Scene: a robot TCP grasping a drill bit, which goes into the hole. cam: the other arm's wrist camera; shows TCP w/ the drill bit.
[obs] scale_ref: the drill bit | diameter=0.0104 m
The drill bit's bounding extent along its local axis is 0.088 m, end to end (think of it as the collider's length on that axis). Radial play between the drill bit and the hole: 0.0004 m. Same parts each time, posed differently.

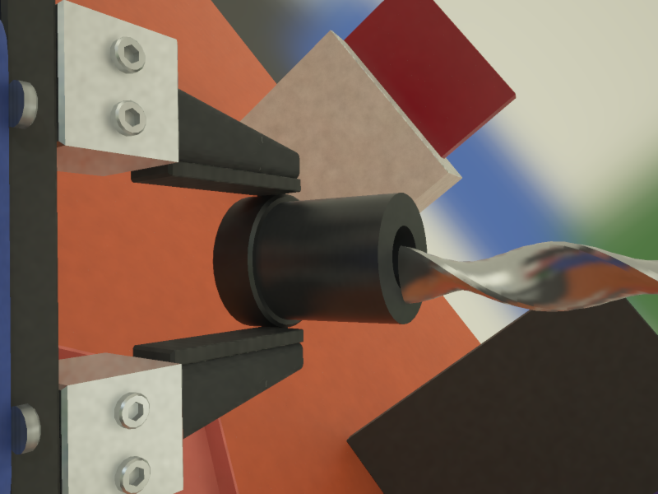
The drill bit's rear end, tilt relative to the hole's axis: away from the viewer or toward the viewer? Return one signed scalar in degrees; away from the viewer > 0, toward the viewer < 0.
-1

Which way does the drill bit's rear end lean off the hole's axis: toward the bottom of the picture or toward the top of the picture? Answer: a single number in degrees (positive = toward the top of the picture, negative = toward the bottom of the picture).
-1

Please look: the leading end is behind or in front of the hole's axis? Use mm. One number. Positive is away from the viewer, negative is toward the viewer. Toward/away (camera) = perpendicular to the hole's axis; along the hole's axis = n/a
-1

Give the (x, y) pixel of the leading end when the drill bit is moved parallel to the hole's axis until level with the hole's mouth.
[403, 275]

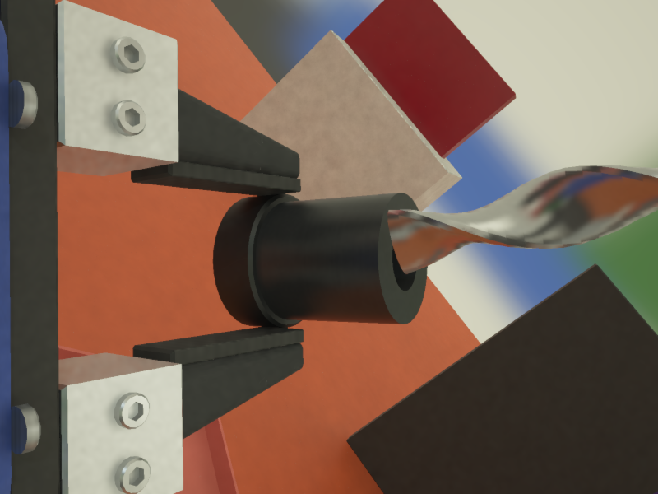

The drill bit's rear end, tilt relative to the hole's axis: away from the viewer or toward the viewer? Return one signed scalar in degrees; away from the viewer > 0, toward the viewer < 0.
0

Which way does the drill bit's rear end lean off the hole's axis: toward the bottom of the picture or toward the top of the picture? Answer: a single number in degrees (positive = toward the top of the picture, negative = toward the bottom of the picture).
9

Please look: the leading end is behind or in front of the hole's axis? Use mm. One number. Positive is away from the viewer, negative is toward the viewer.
-9

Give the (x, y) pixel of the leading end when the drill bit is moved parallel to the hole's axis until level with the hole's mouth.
[382, 242]

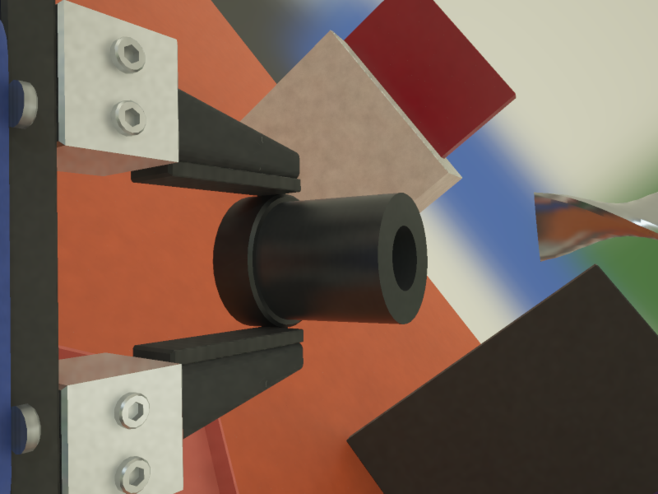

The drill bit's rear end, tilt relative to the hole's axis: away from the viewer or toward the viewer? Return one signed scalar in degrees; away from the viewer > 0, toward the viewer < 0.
8

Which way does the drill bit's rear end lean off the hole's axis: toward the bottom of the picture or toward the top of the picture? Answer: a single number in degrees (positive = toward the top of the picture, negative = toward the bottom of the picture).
3

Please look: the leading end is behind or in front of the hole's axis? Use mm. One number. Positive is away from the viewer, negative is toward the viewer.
-4

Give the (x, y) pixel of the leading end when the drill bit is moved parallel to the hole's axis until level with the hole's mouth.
[394, 233]

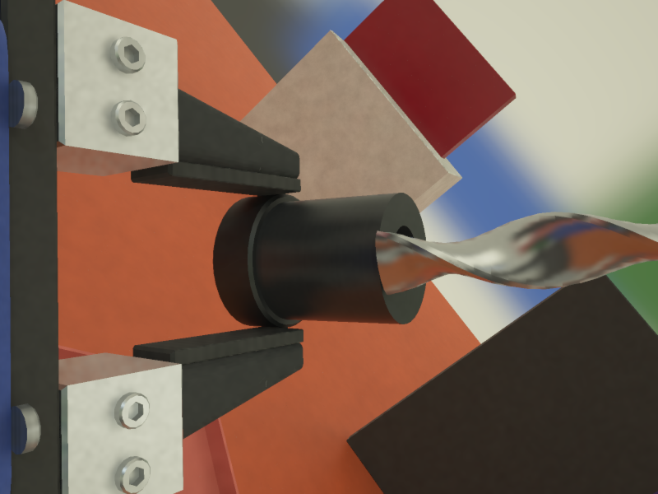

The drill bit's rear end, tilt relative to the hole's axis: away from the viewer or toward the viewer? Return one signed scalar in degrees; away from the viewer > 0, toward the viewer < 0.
3

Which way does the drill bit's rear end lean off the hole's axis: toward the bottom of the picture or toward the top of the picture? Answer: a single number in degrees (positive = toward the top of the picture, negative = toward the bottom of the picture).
3

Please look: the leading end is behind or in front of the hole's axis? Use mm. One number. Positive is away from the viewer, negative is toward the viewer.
-10

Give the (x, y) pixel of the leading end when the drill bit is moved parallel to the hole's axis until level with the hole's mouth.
[380, 263]
